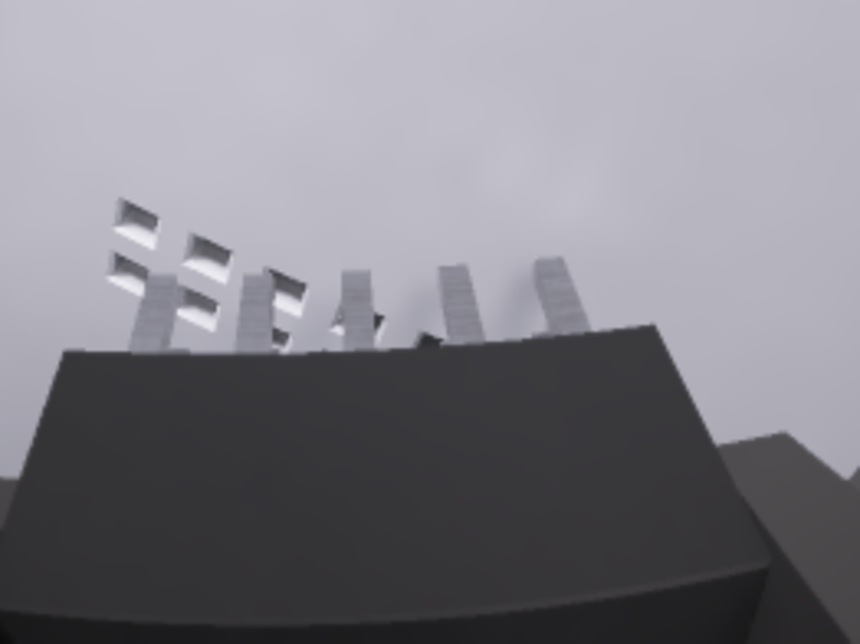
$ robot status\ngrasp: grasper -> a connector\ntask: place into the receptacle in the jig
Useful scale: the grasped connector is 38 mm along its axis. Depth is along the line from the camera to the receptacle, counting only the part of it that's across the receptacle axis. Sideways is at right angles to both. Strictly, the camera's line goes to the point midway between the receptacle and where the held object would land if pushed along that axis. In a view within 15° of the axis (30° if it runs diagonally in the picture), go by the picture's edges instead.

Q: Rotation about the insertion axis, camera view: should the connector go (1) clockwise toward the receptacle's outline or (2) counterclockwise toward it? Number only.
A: 1
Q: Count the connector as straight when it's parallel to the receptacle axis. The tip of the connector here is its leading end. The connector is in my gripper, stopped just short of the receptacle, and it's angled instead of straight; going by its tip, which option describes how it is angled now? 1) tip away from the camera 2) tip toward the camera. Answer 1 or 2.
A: 1
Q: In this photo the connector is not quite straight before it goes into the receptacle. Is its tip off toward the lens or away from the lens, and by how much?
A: Away from the lens, 15°
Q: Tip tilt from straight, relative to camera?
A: 15° away from the camera.
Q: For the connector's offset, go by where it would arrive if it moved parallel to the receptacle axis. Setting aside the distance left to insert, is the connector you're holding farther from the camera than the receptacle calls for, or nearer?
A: Nearer
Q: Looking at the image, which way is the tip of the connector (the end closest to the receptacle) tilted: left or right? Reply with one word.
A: left
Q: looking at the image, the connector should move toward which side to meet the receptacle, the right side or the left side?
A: the left side
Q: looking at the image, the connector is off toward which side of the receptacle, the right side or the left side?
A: the right side
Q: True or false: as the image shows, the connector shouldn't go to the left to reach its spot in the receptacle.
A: False
